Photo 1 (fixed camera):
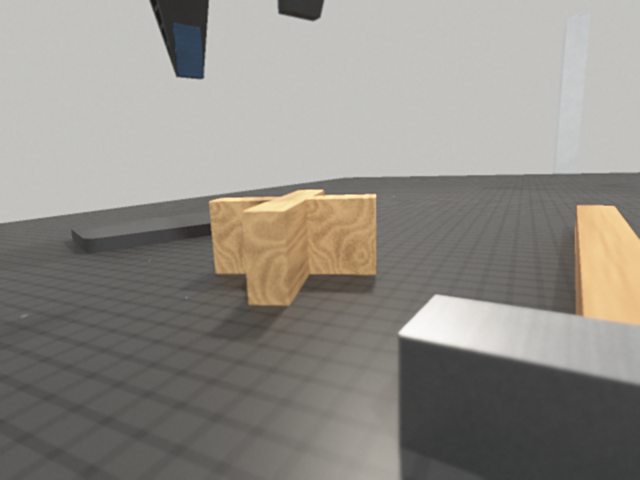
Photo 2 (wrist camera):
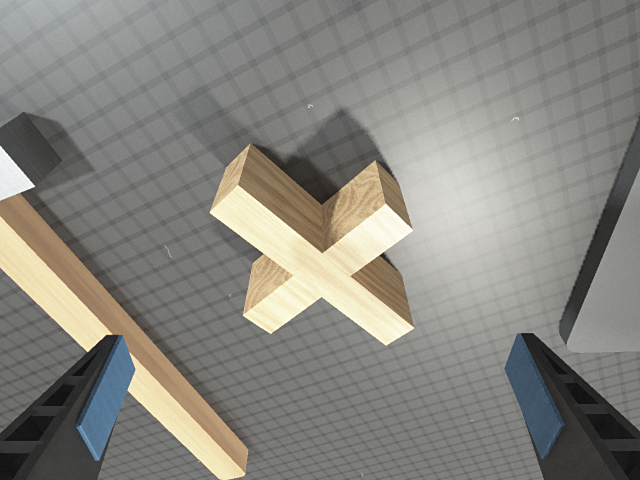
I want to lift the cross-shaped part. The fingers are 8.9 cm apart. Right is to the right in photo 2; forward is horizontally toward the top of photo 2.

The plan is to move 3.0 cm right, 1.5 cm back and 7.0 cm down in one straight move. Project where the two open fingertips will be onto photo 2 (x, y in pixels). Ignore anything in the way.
(280, 234) and (514, 233)

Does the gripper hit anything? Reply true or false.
true

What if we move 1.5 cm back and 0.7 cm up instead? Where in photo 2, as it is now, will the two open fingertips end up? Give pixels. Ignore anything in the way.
(135, 416) and (504, 415)

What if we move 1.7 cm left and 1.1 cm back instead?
(72, 382) and (430, 381)

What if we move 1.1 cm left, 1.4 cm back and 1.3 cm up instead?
(76, 437) and (464, 436)

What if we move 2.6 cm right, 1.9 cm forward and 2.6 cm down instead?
(247, 225) and (594, 224)
